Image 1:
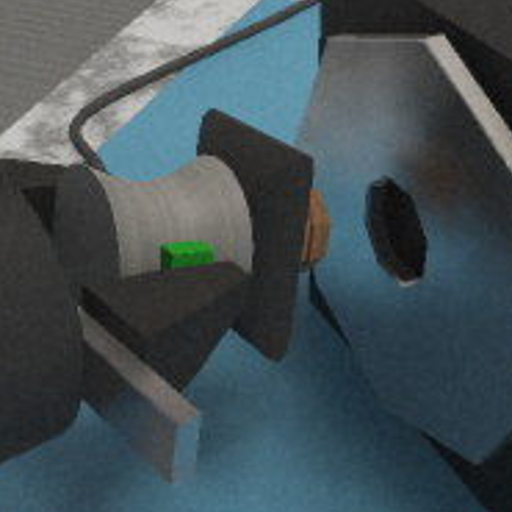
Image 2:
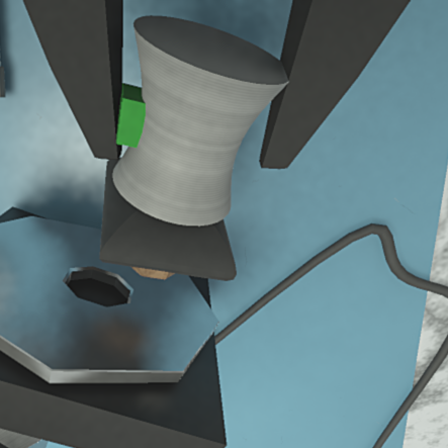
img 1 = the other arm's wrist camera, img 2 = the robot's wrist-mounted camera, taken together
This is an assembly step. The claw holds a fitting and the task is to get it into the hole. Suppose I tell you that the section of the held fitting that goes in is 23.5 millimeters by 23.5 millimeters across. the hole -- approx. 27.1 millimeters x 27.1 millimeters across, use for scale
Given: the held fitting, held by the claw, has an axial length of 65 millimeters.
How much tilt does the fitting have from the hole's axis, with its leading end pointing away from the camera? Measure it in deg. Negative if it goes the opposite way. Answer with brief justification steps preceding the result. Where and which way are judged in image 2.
If it were straight, the fitting would be seen about 67° from end-on
It's seen about 53° from end-on
Its tail end leans 67 - 53 = 14° nearer to the camera, so its leading end points further from the camera
Answer: 14

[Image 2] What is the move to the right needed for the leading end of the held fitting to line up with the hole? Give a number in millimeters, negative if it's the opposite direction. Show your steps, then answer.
Leading end at (152, 258), hole at (99, 285)
Gap along the axis ≈ 17.3 mm
Pushed straight in, it lands at (139, 294)
Its miss has a component of 41.1 px to the right
Scale that way ≈ 2.32 px/mm
Offset = 41.1 / 2.32 = 17.7 mm
Answer: -17.7

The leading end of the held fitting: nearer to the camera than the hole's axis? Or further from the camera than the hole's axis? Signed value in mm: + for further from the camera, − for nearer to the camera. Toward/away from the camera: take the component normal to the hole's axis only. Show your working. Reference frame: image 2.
Image 2: leading end at (152, 258), hole at (99, 285)
Image 1: leading end at (304, 225), hole at (394, 232)
Let g be the gap along the axis, d the offset away from image 2's camera, and s the offset to the right in image 2
s ≈ 17.7 mm
In image 2 it looks 16.1 mm out along the axis: 0.87 g + 0.5 d - 0.03 s = 16.1
In image 1 it looks -9.2 mm across the axis (down is positive): 0.75 d - 0.66 s = -9.2
Solving: g = 17.2 mm, d = 3.3 mm
Answer: 3.3

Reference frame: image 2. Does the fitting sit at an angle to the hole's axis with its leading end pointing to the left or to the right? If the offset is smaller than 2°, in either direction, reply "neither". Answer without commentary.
Right

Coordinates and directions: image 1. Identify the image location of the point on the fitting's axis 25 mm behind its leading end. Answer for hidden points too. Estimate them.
(226, 233)

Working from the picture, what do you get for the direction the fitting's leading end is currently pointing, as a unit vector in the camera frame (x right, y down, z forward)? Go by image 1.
[0.84, -0.11, 0.52]

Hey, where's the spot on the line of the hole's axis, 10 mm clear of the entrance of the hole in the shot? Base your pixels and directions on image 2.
(104, 264)

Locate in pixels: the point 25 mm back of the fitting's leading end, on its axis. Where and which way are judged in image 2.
(169, 201)

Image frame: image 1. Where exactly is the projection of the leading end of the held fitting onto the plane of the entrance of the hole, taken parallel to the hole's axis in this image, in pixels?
(358, 208)
